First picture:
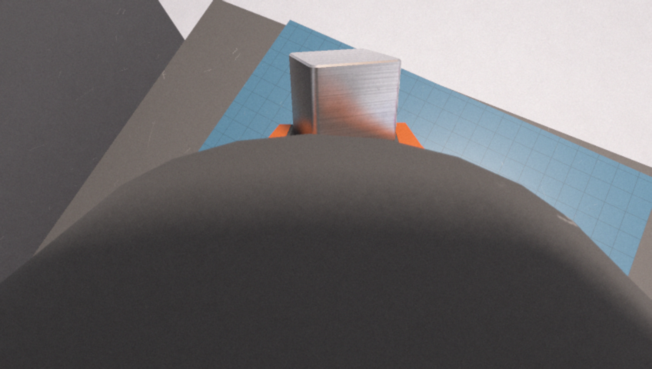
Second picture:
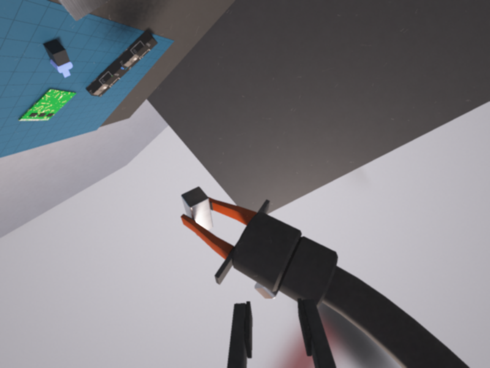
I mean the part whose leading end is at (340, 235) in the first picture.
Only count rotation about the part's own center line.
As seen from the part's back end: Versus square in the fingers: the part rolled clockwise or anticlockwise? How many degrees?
Anticlockwise, 22°

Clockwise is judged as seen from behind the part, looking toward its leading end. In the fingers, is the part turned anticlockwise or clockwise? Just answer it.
Anticlockwise

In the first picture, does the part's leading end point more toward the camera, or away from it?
Away

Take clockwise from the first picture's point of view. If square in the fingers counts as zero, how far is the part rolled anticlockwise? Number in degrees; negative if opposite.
22
